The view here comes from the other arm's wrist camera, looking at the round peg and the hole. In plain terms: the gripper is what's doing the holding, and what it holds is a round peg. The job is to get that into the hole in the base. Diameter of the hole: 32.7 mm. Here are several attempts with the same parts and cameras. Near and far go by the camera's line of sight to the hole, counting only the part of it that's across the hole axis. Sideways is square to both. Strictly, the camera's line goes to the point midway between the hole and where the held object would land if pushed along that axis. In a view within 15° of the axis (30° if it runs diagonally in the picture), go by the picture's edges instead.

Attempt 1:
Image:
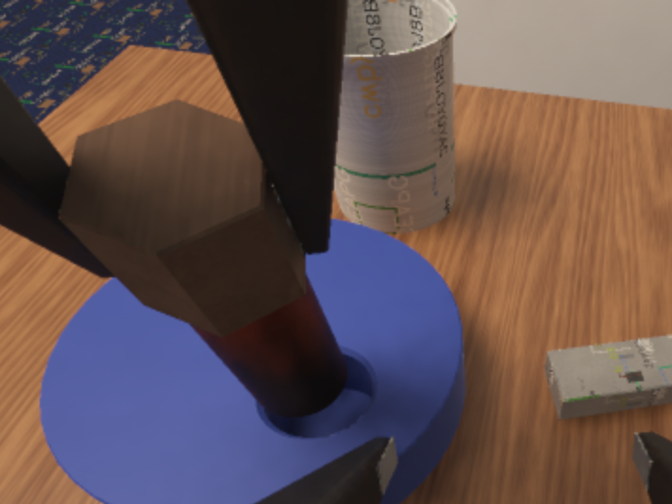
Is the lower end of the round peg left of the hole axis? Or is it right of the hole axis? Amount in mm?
Left, 3 mm
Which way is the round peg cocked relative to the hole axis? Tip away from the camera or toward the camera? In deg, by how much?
Away, 9°
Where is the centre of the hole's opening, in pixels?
x=317, y=389
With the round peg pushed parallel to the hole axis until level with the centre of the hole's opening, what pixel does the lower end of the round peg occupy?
x=305, y=386

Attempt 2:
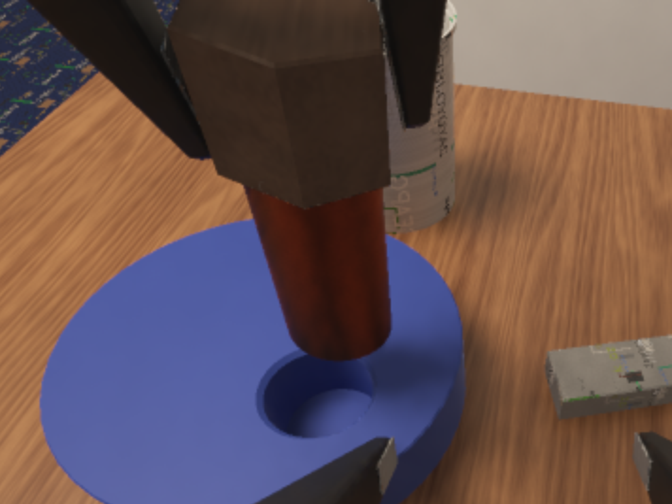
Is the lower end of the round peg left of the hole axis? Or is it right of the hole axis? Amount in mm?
Right, 13 mm
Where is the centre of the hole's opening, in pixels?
x=317, y=389
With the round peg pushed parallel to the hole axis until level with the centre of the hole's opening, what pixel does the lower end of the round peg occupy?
x=357, y=370

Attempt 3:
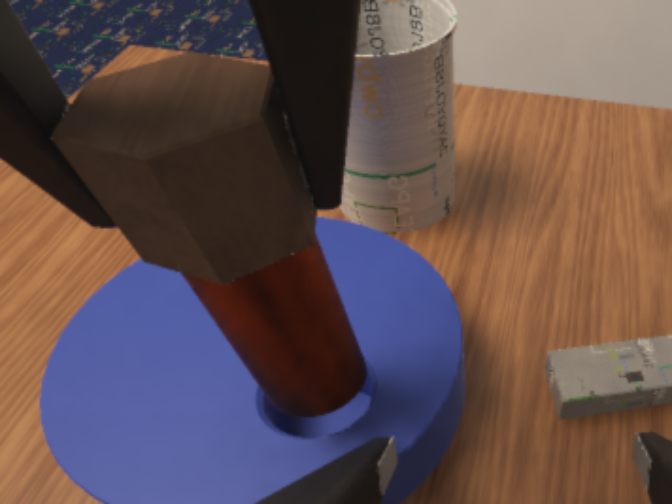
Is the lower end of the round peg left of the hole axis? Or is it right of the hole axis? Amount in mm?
Right, 1 mm
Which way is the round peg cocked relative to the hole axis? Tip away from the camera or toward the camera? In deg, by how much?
Toward, 3°
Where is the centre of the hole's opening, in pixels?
x=317, y=389
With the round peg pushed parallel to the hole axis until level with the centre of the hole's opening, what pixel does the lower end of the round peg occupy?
x=330, y=404

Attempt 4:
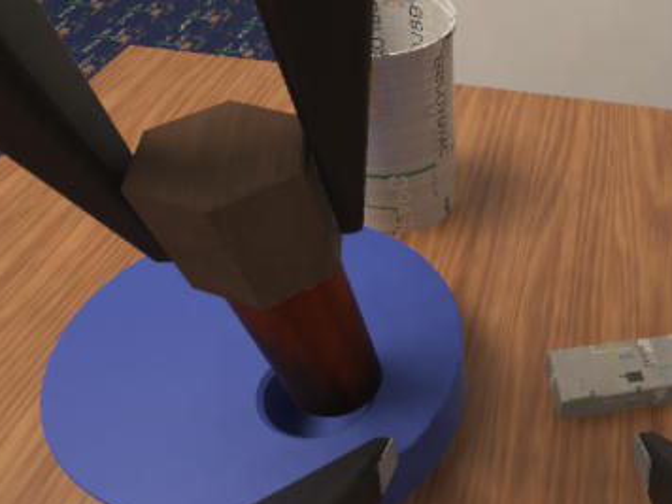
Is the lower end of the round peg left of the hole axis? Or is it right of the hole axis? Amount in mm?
Right, 7 mm
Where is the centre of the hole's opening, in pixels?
x=317, y=389
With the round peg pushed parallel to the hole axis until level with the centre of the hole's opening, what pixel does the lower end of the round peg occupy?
x=339, y=384

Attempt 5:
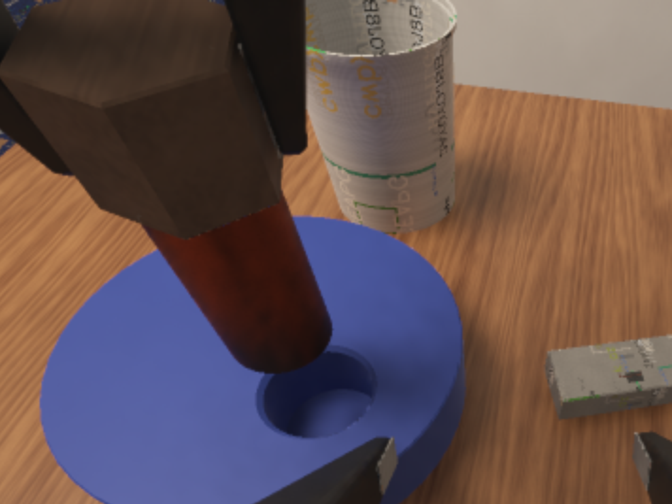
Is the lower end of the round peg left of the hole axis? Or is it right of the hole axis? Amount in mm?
Left, 2 mm
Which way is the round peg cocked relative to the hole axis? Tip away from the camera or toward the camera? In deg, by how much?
Away, 3°
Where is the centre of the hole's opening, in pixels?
x=317, y=389
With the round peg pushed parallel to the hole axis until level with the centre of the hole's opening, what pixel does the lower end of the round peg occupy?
x=303, y=376

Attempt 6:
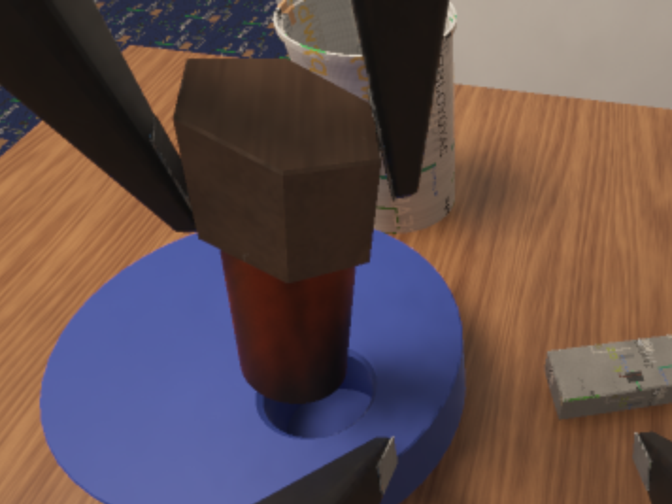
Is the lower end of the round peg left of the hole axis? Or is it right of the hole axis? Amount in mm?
Left, 3 mm
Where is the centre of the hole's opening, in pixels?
x=317, y=389
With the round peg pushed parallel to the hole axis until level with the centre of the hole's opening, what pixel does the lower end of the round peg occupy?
x=307, y=390

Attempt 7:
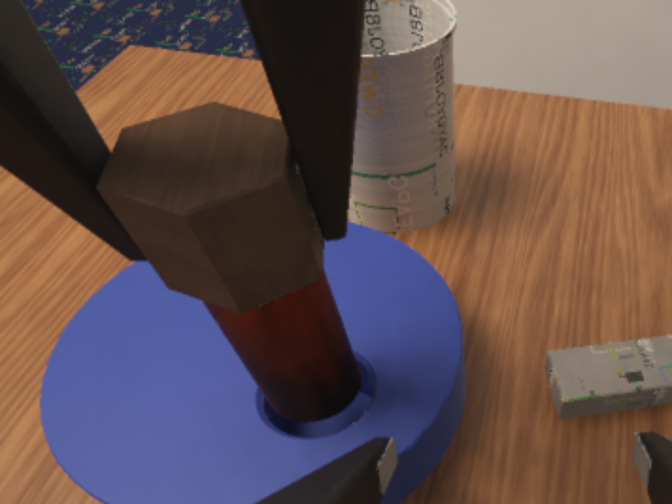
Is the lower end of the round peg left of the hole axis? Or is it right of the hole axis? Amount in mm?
0 mm
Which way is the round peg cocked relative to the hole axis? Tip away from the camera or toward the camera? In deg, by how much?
0°
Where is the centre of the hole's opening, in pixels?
x=317, y=389
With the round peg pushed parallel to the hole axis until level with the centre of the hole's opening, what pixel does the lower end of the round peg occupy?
x=317, y=389

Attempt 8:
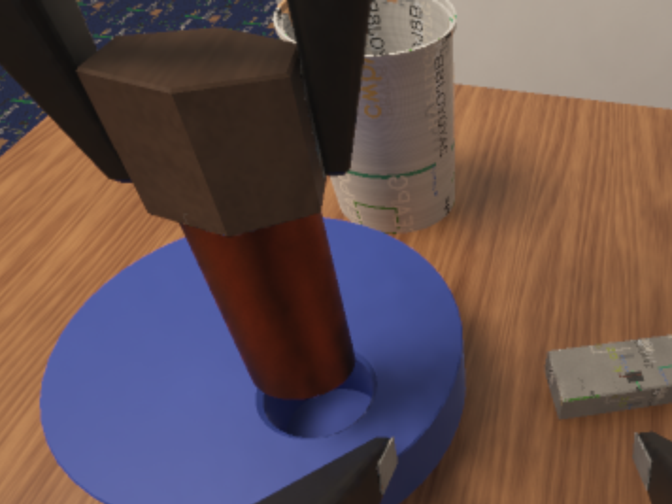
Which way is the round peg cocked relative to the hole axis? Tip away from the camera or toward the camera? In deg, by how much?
Toward, 7°
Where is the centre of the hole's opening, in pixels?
x=317, y=389
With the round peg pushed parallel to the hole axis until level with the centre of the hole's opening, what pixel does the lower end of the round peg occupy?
x=320, y=398
